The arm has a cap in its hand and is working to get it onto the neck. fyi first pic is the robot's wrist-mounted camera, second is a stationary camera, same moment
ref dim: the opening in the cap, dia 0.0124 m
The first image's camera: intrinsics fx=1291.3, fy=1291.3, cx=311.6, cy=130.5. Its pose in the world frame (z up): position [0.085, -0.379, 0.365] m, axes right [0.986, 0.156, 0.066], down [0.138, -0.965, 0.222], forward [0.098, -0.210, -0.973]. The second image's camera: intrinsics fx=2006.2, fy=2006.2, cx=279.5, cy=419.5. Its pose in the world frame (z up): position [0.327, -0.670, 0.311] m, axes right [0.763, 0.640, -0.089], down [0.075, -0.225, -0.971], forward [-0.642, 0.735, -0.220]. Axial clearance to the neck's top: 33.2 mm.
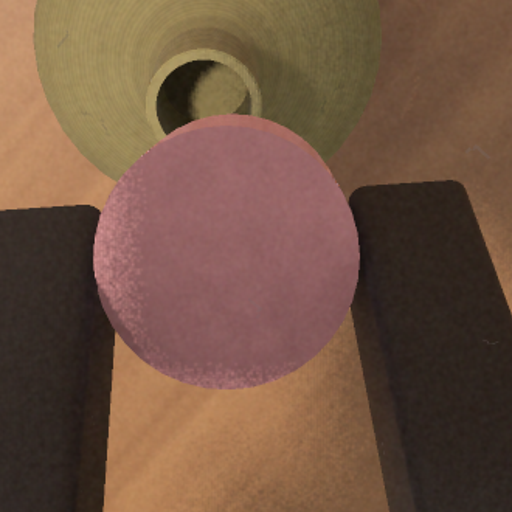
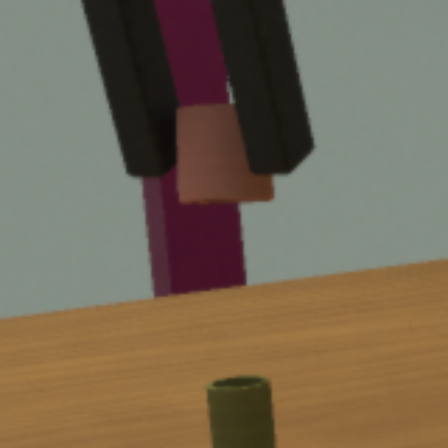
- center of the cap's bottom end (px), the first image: (233, 224)
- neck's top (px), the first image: (203, 106)
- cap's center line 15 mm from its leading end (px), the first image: (227, 255)
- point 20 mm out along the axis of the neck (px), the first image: (200, 154)
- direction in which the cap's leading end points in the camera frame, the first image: [-0.04, -0.06, 1.00]
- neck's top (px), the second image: (238, 382)
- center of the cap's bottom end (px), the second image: (226, 201)
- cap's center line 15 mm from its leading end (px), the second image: (223, 115)
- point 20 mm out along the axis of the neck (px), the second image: (227, 273)
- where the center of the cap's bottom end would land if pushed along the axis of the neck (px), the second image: (243, 385)
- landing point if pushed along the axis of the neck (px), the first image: (230, 128)

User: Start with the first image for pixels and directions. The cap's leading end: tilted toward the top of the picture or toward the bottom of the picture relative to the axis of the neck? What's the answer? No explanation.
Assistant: down

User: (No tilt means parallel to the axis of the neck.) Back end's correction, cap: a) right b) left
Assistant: a

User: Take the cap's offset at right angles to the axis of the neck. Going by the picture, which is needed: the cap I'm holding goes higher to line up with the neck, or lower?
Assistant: higher

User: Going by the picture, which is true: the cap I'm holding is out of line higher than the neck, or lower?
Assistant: lower
